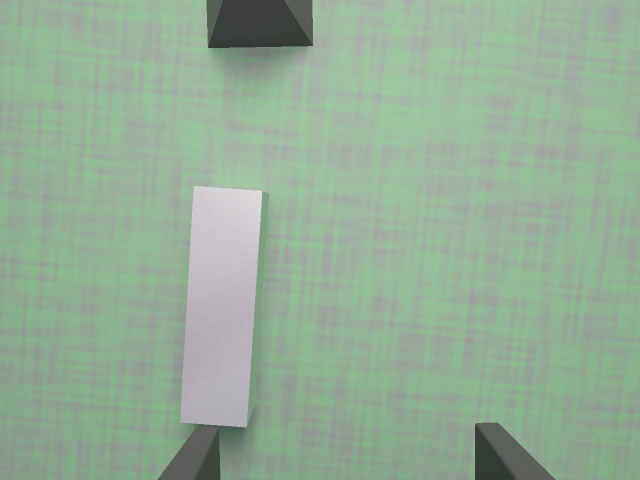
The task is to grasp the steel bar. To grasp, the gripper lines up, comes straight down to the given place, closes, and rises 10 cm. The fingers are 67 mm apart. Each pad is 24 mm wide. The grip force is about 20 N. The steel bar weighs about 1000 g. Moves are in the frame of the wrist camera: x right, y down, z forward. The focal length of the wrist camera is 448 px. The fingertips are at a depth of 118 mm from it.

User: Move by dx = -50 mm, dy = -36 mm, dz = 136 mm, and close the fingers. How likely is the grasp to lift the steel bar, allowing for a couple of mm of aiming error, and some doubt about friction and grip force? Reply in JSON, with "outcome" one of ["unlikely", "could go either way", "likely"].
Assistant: {"outcome": "likely"}

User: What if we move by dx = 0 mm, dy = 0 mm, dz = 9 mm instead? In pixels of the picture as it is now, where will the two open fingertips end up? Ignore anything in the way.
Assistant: (227, 456) and (464, 452)

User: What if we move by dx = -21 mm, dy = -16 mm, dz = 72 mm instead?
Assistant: (208, 345) and (366, 342)

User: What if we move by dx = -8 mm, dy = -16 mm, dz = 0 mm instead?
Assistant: (191, 412) and (446, 407)

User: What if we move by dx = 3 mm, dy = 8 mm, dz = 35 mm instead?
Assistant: (251, 440) and (446, 436)
